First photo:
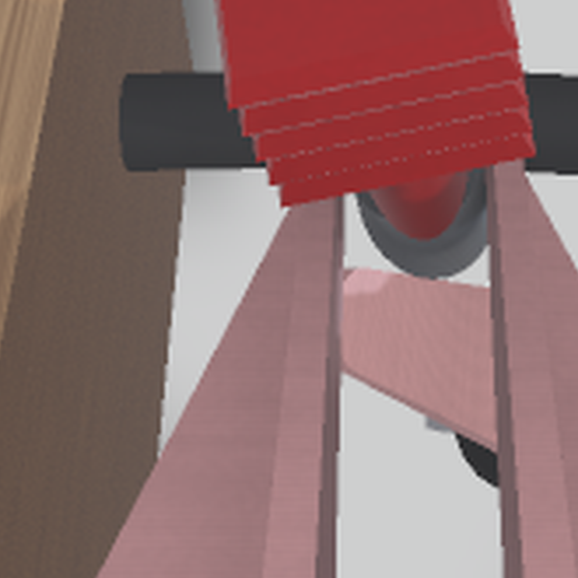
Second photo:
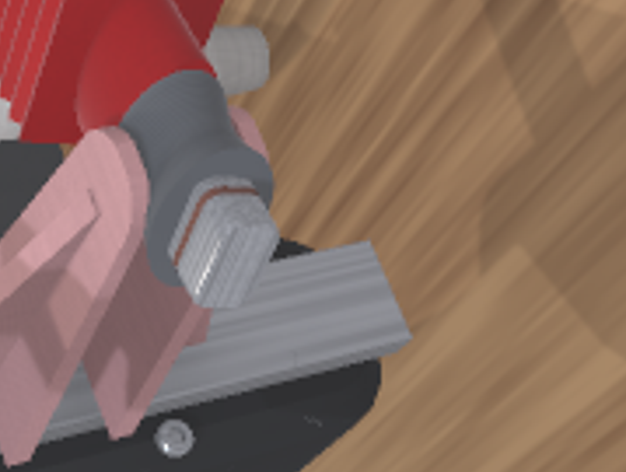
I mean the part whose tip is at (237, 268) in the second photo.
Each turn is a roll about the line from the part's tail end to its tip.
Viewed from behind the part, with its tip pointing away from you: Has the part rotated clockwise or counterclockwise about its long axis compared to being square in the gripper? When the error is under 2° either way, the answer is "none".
Counterclockwise

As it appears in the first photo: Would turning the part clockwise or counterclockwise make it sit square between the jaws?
Clockwise

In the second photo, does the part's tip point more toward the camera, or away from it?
Toward
